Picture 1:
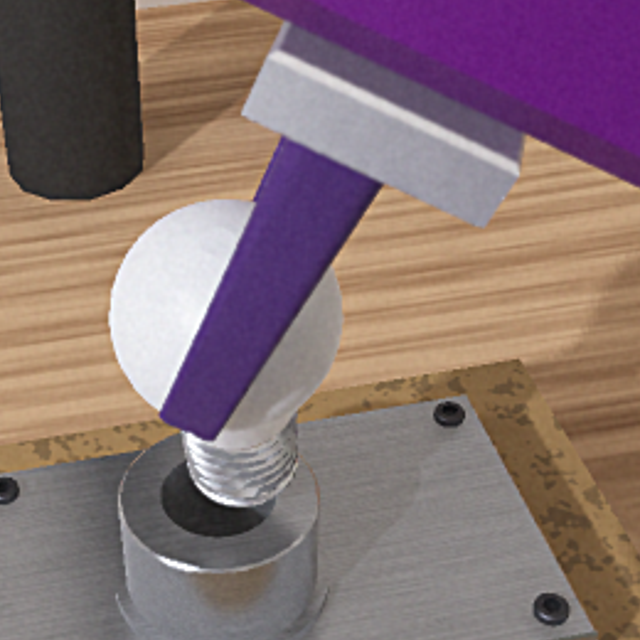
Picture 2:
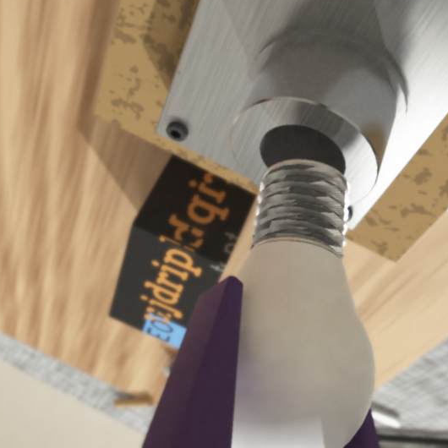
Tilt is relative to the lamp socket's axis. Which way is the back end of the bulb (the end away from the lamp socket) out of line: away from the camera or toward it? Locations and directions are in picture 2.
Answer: Away from the camera
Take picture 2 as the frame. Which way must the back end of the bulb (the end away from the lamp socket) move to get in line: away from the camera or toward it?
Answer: Toward it
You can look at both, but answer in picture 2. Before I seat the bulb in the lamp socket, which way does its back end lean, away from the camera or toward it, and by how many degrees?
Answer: Away from the camera, by 8 degrees.
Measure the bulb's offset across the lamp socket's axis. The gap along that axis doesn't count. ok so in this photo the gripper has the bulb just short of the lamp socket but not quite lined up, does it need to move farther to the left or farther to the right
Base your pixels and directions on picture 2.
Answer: farther to the left
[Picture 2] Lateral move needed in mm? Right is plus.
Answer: -2.3 mm
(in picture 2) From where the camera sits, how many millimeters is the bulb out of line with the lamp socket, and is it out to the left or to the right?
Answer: 2.3 mm, to the right
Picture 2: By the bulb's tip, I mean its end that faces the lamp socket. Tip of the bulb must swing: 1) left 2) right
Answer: 2
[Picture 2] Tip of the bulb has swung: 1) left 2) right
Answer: 1
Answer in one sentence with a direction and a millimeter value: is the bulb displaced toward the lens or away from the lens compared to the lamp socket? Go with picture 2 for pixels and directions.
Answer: It is displaced 3.3 mm toward the lens.
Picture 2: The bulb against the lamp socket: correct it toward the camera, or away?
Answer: away
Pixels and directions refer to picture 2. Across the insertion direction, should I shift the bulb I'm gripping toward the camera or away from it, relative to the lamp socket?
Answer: I should shift it away from the camera.
